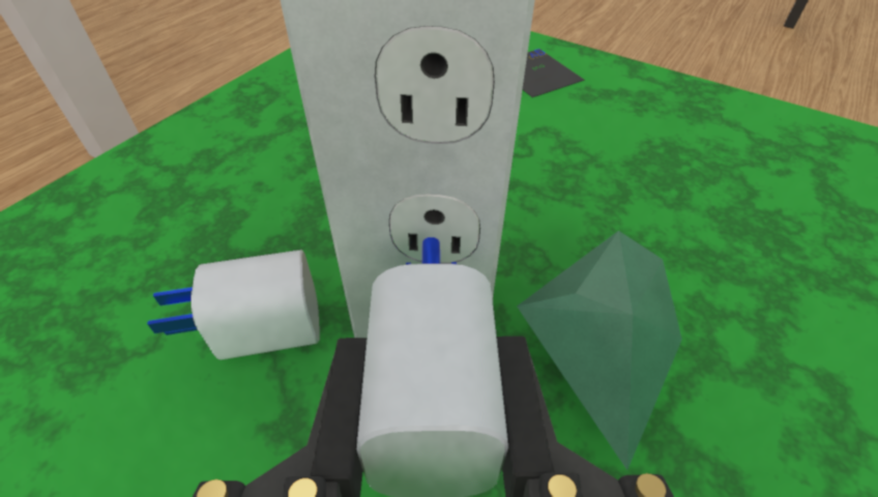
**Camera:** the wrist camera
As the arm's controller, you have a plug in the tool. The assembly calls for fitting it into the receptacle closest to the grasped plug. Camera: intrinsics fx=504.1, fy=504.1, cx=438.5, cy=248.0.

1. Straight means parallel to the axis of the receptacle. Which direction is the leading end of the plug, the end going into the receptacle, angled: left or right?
left
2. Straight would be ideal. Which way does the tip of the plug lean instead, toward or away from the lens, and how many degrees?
Away from the lens, 2°
